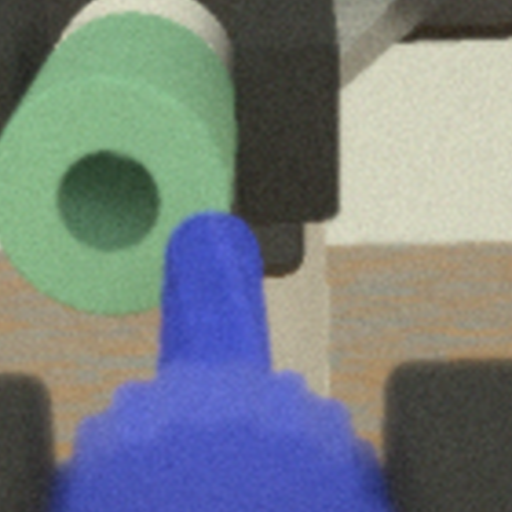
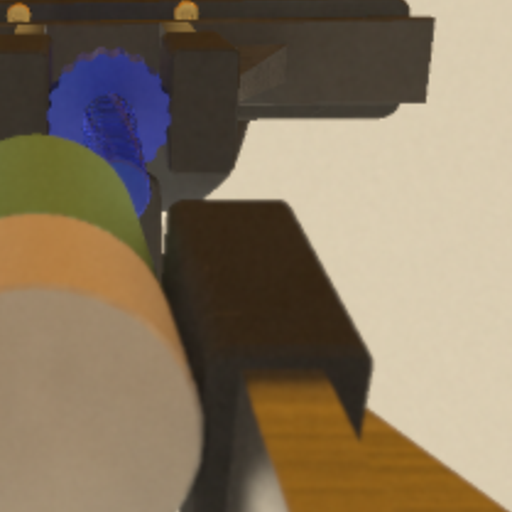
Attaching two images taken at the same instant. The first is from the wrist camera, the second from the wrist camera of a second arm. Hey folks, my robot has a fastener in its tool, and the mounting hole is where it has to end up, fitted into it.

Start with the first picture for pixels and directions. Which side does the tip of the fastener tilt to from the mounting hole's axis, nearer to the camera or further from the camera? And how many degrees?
Nearer, 1°
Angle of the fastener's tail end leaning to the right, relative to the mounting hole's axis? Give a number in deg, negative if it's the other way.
3
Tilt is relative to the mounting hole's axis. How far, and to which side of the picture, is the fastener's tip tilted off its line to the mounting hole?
3° to the left
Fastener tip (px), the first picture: (211, 255)
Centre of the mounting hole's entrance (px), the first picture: (108, 201)
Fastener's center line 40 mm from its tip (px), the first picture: (218, 483)
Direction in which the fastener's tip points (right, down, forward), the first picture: [-0.02, -0.48, 0.88]
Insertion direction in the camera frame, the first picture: [0.03, -0.46, 0.89]
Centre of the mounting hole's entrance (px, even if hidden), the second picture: (36, 233)
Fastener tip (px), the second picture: (116, 193)
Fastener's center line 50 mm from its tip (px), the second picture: (107, 109)
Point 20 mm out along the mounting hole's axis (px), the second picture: (36, 189)
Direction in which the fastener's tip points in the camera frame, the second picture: [-0.04, 0.38, -0.93]
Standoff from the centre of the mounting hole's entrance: 9.8 mm
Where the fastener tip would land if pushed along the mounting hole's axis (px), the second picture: (123, 215)
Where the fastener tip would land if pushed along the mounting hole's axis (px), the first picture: (215, 220)
